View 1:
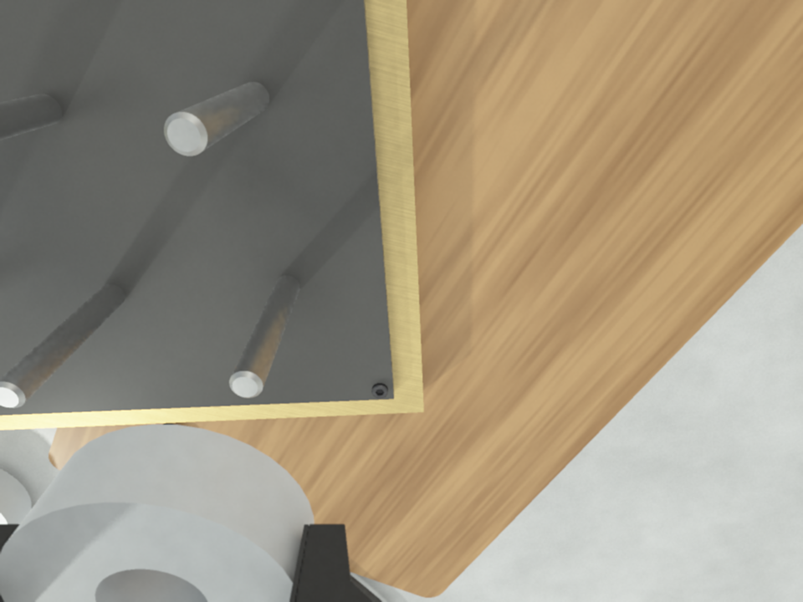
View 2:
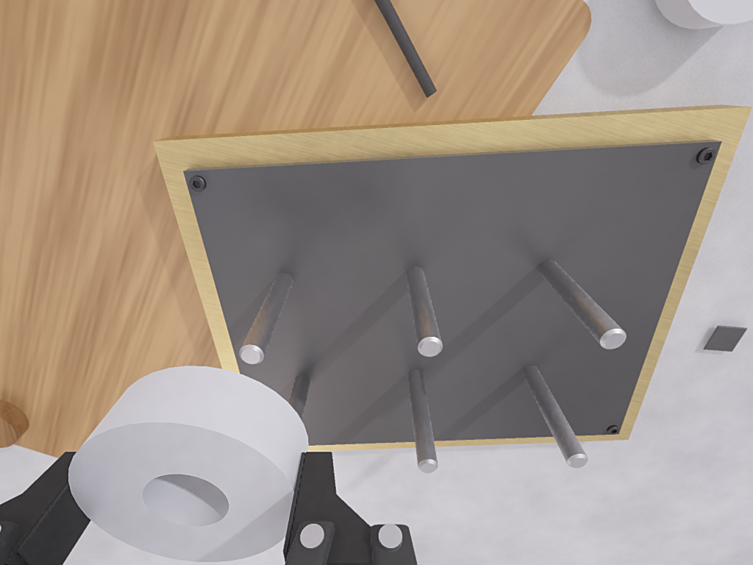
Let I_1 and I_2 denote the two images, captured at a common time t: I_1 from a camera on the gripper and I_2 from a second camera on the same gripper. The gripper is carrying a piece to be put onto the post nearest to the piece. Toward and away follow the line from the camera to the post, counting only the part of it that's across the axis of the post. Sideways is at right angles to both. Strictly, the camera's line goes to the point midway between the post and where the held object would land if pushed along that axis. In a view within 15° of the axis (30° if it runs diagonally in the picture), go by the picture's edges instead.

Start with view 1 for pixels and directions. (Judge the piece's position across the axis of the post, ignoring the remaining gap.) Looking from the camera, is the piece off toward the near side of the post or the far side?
Far side
